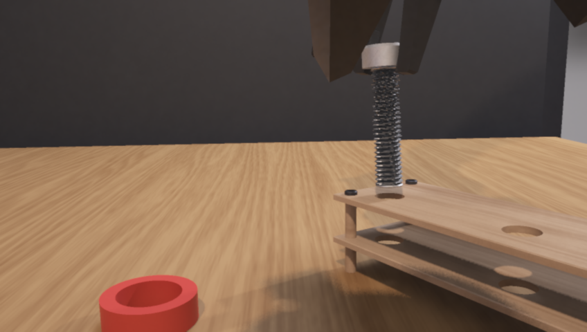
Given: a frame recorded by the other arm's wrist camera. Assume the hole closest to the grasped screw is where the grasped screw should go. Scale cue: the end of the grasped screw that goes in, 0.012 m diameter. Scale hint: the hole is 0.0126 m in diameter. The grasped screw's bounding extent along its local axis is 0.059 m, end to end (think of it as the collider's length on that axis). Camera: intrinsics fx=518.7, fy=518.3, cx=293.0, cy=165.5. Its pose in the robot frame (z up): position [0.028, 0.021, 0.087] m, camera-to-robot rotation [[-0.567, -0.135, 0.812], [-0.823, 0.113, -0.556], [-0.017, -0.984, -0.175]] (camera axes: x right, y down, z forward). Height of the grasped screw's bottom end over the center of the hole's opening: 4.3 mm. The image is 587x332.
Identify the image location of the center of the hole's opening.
[389, 196]

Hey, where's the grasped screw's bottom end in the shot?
[389, 185]

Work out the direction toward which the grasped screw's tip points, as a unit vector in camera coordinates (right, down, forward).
[0.06, 0.99, 0.12]

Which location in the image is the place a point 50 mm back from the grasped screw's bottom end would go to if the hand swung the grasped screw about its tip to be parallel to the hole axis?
[391, 66]

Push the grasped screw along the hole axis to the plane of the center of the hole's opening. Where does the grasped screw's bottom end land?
[389, 195]

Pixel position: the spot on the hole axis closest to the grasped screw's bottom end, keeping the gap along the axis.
[389, 186]

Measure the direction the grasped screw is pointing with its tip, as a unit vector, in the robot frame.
[-0.07, 0.00, -1.00]

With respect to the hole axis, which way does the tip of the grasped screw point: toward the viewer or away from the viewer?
Toward

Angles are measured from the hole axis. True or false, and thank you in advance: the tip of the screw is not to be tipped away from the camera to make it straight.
False

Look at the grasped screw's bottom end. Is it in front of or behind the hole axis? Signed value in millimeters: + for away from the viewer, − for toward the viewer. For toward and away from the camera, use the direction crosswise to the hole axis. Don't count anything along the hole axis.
1

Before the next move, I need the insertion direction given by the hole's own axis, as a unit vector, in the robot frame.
[0.00, 0.00, -1.00]

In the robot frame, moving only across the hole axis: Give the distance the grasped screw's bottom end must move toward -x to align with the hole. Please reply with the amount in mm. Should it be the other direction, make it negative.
1
